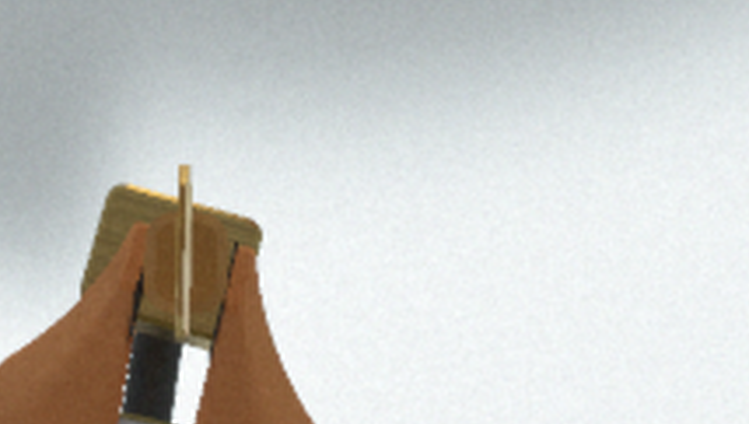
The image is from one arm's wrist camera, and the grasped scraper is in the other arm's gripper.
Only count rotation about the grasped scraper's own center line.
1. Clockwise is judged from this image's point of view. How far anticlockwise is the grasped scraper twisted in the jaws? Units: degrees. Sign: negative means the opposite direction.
11.8
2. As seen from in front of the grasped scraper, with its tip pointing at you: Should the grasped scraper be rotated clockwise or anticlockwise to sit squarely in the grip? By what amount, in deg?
clockwise, 11.8°
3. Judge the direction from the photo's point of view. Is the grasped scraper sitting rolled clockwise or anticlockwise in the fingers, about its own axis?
anticlockwise
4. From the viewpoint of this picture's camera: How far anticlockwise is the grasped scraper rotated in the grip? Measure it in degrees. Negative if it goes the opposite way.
11.8
